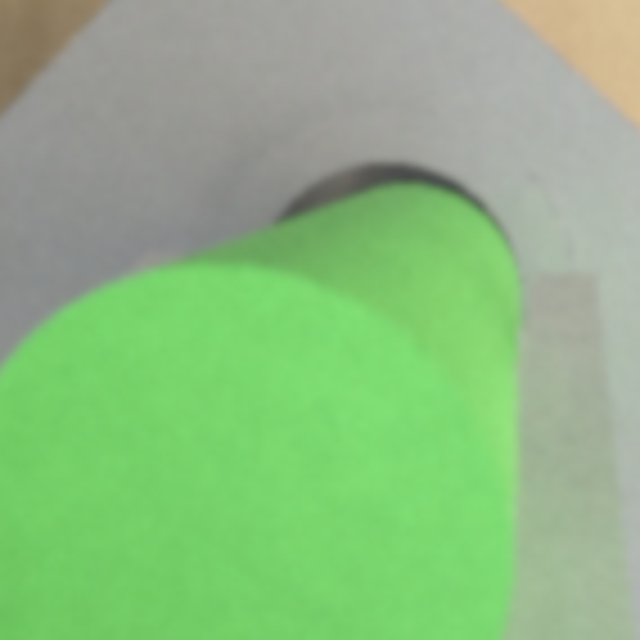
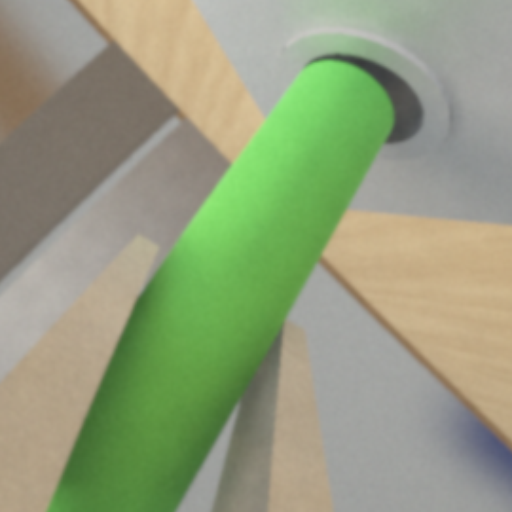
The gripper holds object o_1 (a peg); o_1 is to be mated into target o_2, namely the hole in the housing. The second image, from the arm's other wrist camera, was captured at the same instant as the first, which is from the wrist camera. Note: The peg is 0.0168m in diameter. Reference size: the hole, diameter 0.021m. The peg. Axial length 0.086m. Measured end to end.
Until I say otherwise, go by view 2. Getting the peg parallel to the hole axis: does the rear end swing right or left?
right

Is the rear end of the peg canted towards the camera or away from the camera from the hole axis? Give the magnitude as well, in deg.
towards, 9°
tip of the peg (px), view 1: x=408, y=296
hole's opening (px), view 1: x=384, y=297
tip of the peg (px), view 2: x=343, y=105
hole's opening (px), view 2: x=360, y=101
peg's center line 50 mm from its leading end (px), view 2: x=179, y=362
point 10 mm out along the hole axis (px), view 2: x=338, y=149
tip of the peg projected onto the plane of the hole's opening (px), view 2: x=348, y=93
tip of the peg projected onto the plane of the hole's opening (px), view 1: x=414, y=298

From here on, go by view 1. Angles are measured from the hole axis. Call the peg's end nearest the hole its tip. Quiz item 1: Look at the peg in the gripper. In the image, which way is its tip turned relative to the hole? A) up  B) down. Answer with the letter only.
A

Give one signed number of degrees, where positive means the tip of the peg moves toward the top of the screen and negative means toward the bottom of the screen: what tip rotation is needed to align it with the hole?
-8
